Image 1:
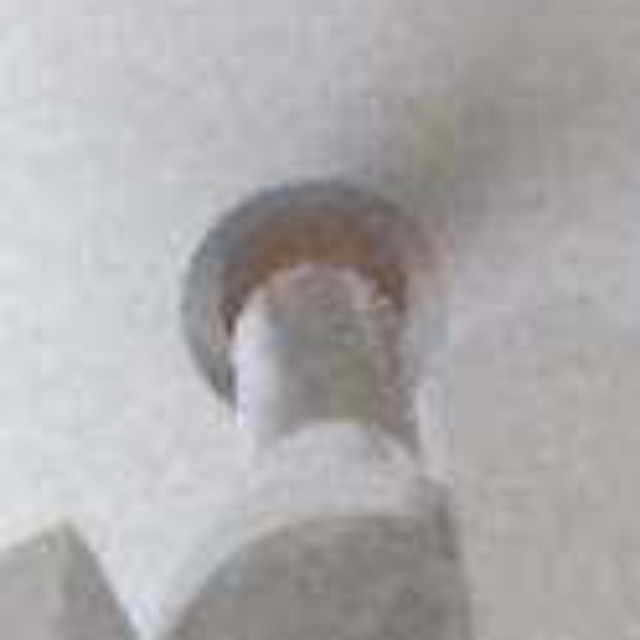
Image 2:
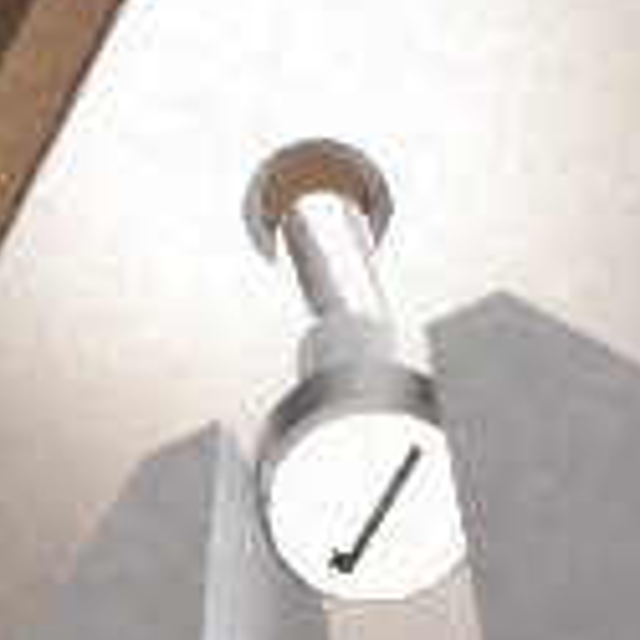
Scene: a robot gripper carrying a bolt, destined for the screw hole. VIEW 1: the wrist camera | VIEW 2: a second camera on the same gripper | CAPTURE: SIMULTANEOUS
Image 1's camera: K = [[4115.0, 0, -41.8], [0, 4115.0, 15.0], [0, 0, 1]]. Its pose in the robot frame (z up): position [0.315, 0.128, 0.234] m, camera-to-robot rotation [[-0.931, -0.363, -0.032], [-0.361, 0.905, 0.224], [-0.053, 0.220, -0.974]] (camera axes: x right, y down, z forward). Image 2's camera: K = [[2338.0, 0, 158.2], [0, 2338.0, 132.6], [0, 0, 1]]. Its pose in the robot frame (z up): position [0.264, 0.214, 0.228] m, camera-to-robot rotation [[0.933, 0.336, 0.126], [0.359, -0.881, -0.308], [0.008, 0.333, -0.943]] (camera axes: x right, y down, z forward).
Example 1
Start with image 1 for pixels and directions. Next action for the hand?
It's lined up and straight, so slide it straight in.
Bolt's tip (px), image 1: [317, 340]
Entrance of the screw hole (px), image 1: [314, 308]
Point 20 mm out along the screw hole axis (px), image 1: [334, 488]
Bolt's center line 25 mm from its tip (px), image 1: [345, 585]
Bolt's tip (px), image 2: [322, 234]
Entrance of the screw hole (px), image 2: [317, 209]
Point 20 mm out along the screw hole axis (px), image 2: [342, 338]
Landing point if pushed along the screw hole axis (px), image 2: [317, 210]
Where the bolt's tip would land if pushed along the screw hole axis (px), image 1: [314, 306]
